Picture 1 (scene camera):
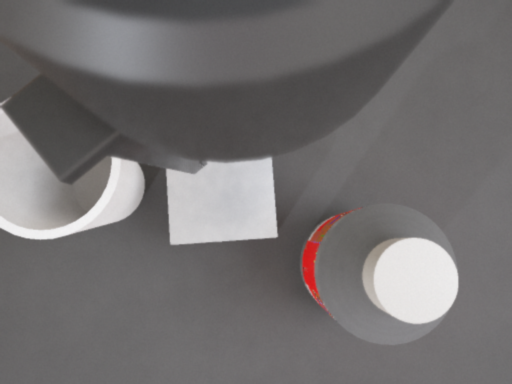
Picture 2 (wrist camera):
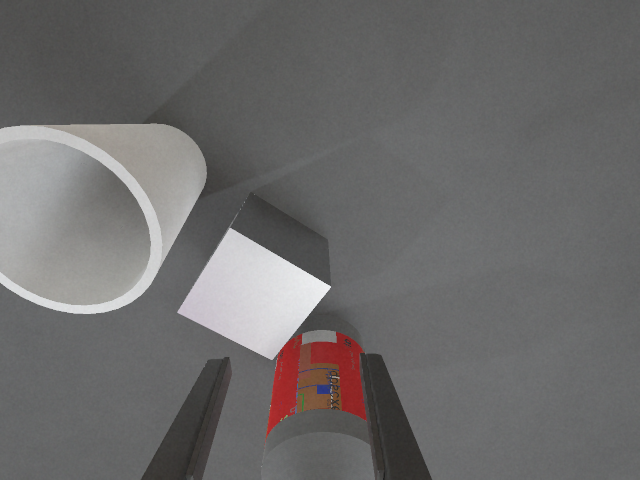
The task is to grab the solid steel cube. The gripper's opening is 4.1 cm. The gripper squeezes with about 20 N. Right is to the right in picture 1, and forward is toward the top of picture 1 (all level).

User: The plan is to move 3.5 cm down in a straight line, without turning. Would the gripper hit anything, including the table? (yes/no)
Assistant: no
